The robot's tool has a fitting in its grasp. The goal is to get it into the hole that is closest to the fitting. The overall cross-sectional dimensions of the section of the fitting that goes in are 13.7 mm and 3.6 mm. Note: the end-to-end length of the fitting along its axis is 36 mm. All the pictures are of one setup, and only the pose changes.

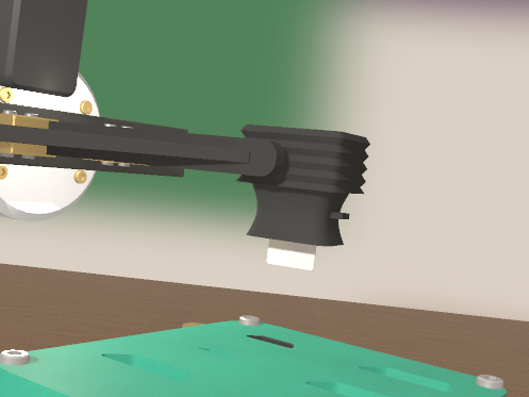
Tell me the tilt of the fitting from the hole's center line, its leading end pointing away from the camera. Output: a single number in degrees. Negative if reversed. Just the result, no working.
0
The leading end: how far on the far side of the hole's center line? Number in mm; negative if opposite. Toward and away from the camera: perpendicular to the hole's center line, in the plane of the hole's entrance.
-1.9
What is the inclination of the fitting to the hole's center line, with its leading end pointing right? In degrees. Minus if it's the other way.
0
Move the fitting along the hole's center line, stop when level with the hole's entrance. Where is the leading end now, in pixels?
[283, 343]

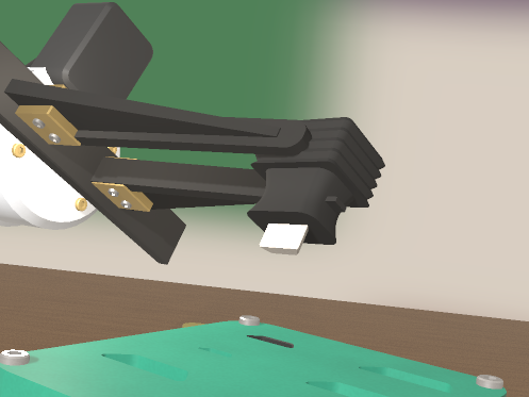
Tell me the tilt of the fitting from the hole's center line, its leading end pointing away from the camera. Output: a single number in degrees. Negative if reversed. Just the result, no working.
-28
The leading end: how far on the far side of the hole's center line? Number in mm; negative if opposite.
-1.8
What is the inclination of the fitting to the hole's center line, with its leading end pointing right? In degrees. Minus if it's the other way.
-16
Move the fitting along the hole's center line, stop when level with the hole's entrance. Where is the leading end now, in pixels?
[271, 342]

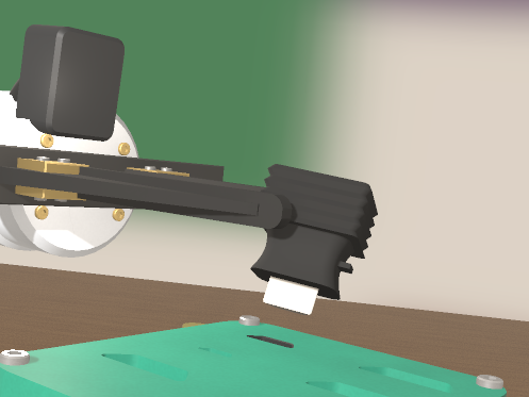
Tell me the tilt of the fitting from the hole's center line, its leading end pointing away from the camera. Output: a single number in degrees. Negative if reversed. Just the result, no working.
-19
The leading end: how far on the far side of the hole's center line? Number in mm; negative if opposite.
-2.9
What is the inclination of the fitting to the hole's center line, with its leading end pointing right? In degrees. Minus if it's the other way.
-11
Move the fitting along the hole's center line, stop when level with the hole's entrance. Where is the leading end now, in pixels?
[283, 344]

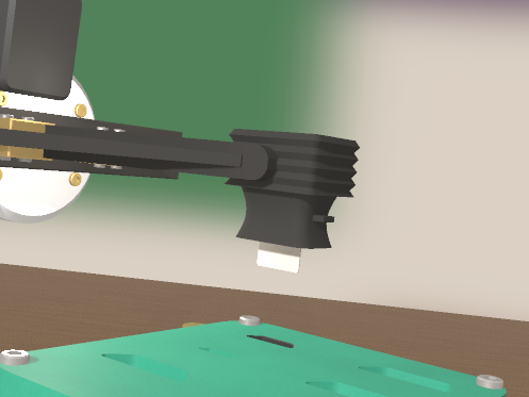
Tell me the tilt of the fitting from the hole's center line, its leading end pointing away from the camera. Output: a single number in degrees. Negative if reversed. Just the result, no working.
0
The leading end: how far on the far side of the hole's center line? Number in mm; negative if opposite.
0.0
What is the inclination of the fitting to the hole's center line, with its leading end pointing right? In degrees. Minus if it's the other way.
0
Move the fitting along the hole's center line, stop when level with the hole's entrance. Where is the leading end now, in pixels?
[272, 340]

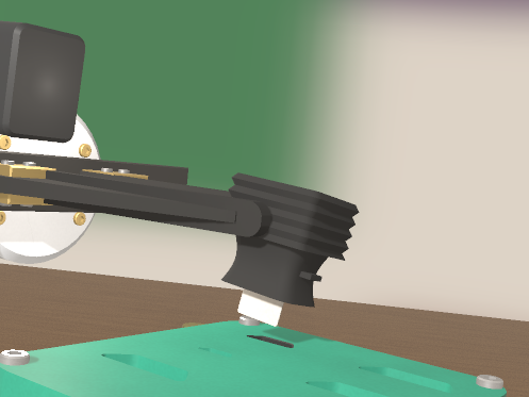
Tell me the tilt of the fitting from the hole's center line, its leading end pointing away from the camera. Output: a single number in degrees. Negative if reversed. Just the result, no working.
-4
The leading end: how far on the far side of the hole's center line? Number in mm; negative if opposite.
-4.7
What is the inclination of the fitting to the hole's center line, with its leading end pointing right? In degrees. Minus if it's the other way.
-9
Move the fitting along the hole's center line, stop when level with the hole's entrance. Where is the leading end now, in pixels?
[257, 343]
